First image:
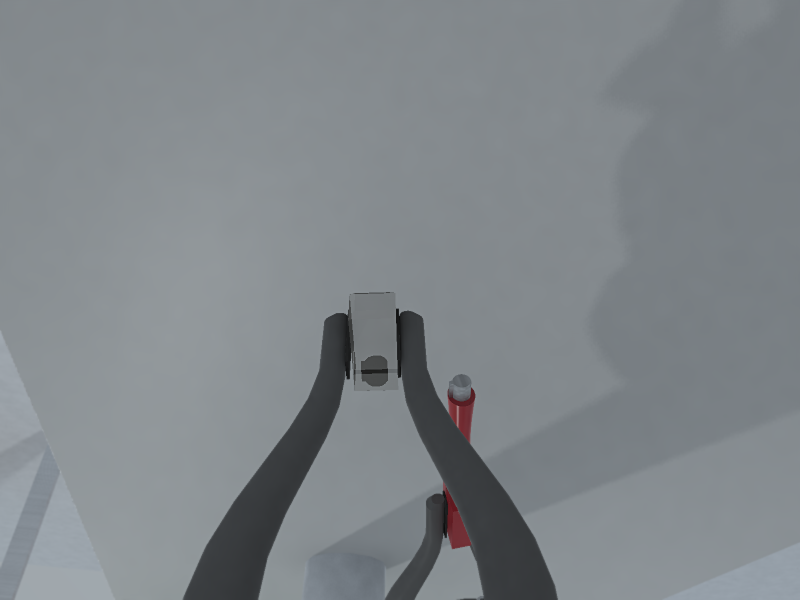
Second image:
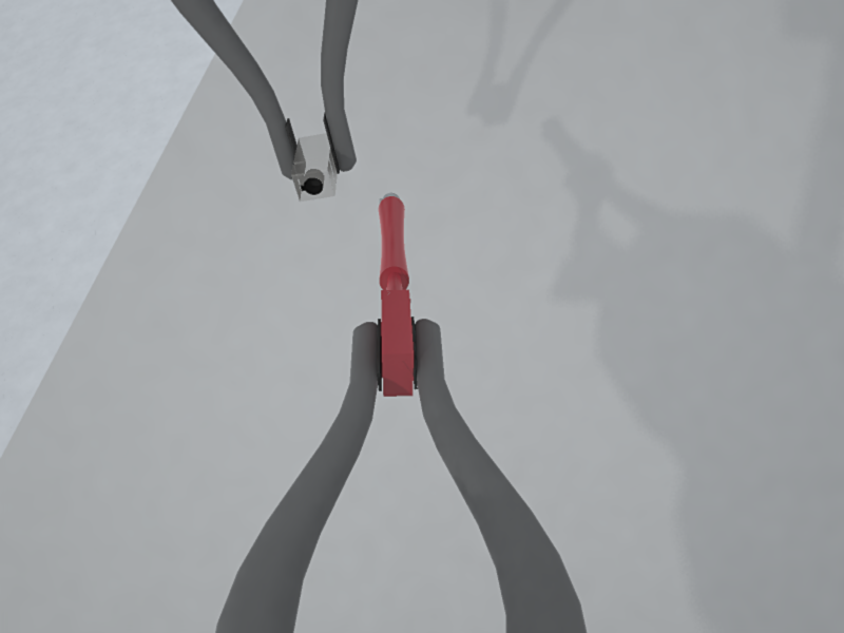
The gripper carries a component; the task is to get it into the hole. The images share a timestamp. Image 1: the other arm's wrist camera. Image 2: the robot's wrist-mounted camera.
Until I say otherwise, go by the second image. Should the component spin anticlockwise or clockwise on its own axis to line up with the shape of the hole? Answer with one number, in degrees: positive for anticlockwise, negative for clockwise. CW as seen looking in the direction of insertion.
10

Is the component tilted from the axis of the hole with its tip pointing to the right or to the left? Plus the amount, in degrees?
Left, 1 degree

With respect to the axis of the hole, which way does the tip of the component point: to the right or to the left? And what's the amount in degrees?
Left, 1 degree
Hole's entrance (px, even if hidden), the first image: (376, 378)
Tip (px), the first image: (461, 380)
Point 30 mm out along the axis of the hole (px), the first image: (381, 456)
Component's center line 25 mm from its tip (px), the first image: (459, 444)
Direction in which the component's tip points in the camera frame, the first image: [-0.03, -0.77, -0.63]
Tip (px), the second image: (391, 200)
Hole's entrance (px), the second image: (313, 186)
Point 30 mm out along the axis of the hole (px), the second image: (303, 248)
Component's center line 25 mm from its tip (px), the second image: (393, 252)
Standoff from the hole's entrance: 6 mm
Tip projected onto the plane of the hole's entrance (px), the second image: (391, 188)
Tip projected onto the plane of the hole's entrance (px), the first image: (462, 362)
